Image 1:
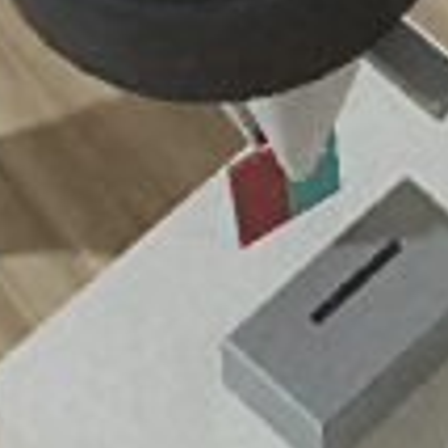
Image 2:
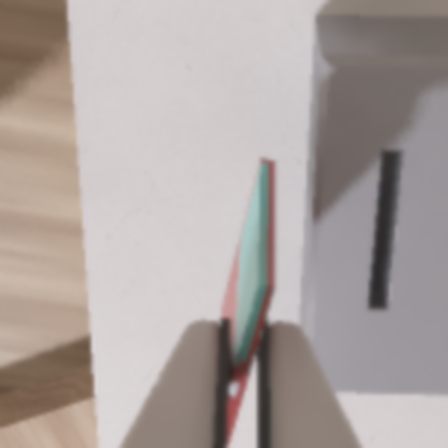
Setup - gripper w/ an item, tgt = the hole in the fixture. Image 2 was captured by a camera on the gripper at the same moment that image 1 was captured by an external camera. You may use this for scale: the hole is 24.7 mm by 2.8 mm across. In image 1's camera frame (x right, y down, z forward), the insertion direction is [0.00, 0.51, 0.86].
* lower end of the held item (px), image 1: (288, 216)
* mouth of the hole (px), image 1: (356, 281)
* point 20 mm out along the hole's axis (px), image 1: (357, 232)
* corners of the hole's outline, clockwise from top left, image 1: (308, 316), (395, 237), (405, 246), (318, 325)
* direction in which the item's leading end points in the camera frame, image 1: [0.05, 0.48, 0.88]
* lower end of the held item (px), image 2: (247, 234)
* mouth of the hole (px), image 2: (384, 233)
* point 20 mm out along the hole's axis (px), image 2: (400, 304)
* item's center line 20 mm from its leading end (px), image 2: (244, 313)
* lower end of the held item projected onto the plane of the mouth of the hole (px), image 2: (247, 230)
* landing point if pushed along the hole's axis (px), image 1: (289, 220)
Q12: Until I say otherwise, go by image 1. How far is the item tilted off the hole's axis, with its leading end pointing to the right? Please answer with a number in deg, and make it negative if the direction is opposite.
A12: 3
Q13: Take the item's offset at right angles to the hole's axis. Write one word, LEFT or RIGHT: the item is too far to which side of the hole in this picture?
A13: LEFT
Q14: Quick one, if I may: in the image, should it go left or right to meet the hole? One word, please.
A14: right
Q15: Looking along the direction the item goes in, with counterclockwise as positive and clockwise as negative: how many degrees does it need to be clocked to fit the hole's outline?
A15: 12°
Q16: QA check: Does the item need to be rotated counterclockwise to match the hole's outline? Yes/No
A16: Yes
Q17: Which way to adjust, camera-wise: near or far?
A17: Near.
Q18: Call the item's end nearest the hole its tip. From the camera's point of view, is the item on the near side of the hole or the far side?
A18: The far side.
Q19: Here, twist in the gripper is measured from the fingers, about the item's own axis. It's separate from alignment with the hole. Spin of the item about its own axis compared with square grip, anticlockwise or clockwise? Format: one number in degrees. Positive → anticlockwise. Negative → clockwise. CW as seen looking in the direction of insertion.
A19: -12
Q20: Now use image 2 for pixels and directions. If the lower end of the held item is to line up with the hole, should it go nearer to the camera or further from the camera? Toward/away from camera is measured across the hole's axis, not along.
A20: further
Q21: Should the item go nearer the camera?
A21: No
